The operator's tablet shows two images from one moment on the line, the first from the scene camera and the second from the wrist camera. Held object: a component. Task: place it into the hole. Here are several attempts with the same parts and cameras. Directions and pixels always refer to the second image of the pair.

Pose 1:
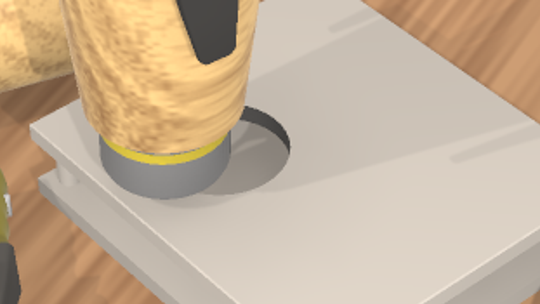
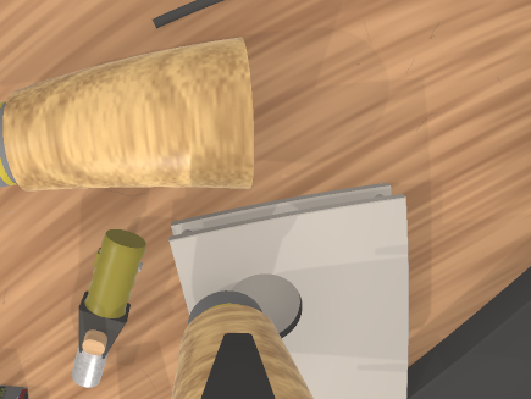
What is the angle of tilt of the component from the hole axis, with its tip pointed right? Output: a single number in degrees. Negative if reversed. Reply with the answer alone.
-1
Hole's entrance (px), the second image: x=262, y=310
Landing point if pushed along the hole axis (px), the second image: x=224, y=315

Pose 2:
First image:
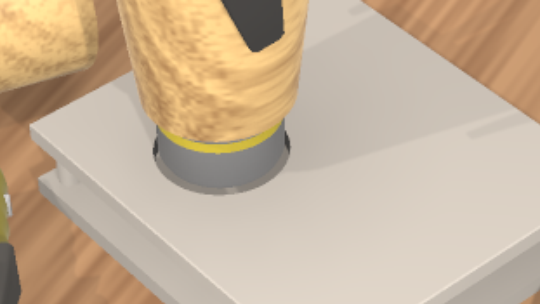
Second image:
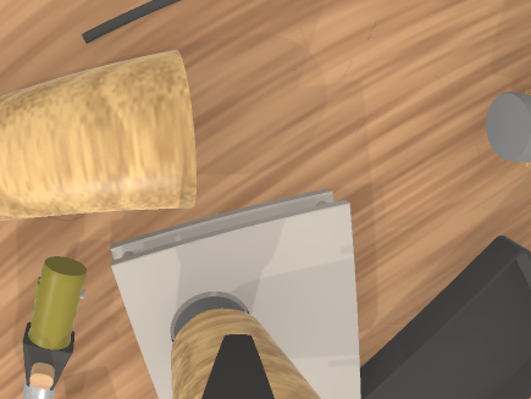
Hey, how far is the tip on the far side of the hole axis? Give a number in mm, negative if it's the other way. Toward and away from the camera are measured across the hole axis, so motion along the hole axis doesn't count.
0.0
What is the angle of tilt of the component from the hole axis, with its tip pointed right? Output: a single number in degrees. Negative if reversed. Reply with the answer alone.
0
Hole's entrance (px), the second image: x=211, y=328
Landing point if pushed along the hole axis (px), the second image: x=211, y=328

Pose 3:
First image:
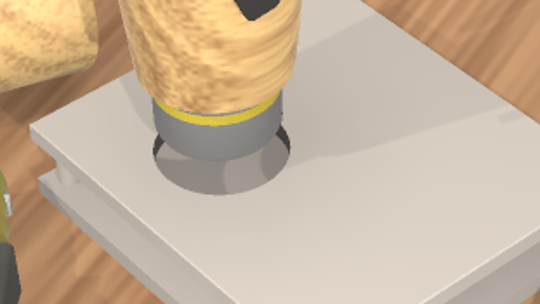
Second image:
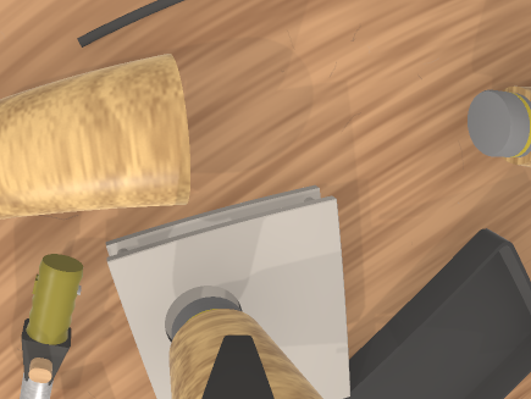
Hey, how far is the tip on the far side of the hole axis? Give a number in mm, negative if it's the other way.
-0.9
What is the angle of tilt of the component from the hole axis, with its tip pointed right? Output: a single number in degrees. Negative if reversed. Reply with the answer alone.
0
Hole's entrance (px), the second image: x=204, y=321
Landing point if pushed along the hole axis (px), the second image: x=204, y=319
